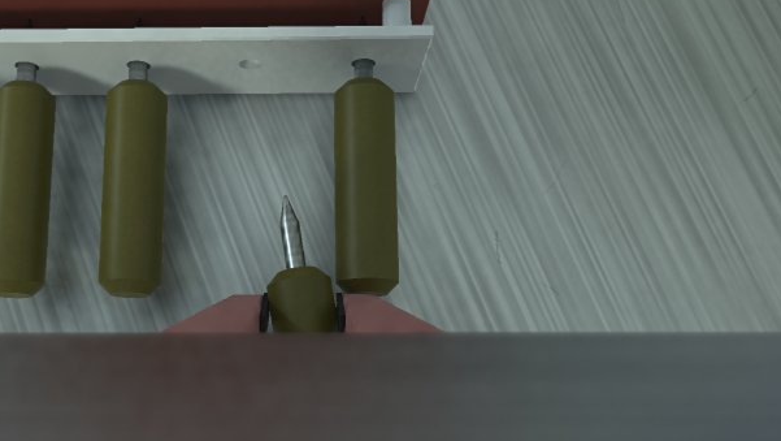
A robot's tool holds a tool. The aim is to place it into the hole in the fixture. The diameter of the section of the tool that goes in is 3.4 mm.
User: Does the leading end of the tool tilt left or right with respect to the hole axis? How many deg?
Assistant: Left, 8 deg
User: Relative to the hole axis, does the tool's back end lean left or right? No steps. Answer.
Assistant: Right
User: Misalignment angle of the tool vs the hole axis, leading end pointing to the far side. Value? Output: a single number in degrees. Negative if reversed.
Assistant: 2
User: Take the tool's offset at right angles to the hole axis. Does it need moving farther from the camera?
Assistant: Yes.
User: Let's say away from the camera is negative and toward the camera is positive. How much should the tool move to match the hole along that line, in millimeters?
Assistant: -3.9 mm
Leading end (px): [285, 195]
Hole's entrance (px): [250, 64]
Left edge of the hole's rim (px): [238, 64]
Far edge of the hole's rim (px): [250, 69]
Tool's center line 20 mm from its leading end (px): [302, 309]
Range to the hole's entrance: 15.6 cm
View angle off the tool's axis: 74 deg
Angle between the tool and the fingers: 66 deg
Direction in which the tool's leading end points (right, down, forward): [-0.15, -0.97, 0.21]
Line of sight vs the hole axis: 66 deg
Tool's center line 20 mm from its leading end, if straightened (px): [285, 310]
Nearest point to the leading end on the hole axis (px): [249, 201]
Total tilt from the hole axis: 9 deg
